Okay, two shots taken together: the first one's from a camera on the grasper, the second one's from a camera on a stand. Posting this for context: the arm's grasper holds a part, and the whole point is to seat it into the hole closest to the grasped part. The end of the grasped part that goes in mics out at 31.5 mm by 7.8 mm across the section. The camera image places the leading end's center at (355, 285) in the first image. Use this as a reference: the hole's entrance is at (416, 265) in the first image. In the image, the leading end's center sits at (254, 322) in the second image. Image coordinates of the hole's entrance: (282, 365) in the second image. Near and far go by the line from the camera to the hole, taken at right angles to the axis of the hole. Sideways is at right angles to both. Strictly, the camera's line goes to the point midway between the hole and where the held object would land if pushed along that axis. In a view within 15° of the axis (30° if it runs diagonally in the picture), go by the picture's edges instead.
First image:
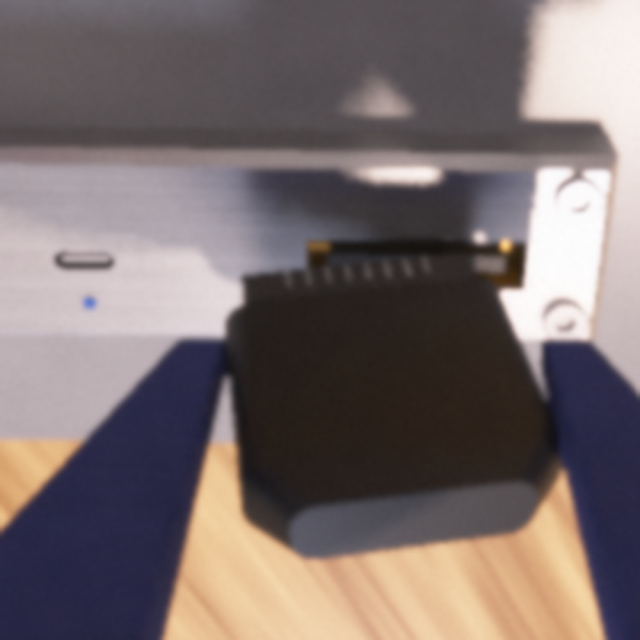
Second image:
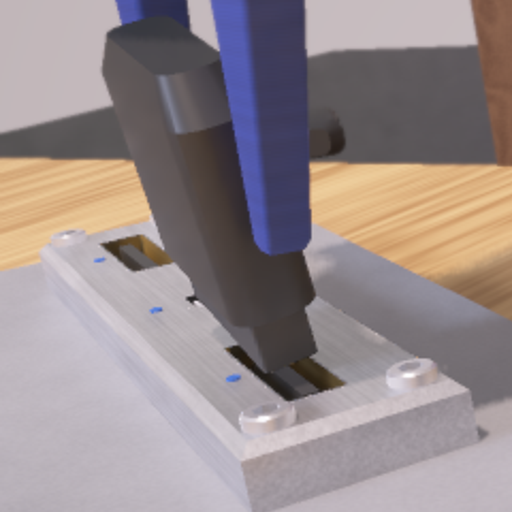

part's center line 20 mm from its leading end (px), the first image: (379, 381)
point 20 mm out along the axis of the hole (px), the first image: (420, 342)
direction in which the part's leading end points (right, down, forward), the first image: [-0.17, -0.60, 0.78]
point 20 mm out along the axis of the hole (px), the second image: (252, 230)
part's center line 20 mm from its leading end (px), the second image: (213, 199)
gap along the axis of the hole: 5 mm
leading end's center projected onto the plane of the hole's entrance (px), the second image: (261, 353)
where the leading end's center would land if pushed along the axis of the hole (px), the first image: (356, 268)
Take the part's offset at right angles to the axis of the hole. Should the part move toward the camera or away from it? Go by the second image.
toward
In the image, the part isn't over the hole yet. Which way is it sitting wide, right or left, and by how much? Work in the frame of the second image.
Left, 2 mm
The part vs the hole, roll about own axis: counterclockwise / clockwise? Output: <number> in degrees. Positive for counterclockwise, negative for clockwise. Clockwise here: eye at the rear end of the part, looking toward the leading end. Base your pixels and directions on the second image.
0.9
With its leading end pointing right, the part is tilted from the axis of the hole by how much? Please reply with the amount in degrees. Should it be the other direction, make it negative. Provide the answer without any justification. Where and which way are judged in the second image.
4.7
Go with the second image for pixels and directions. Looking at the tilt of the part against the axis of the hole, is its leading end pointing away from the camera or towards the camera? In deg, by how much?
11.6° away
